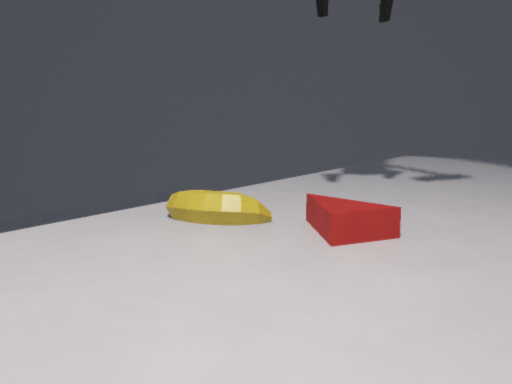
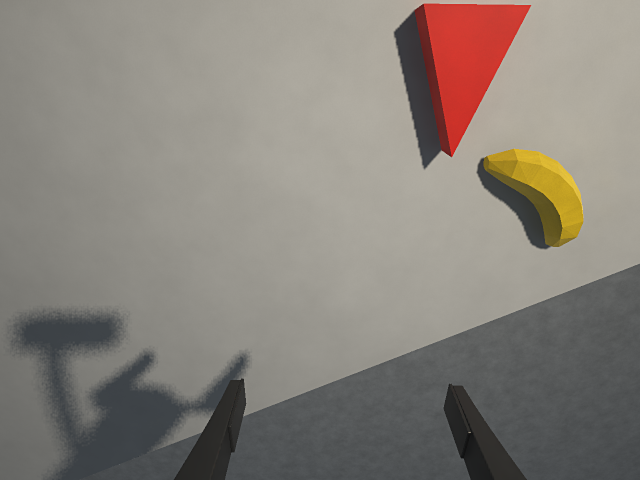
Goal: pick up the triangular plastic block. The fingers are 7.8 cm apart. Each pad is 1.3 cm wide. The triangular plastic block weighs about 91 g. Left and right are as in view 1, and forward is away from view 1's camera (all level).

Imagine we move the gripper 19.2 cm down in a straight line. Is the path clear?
Yes
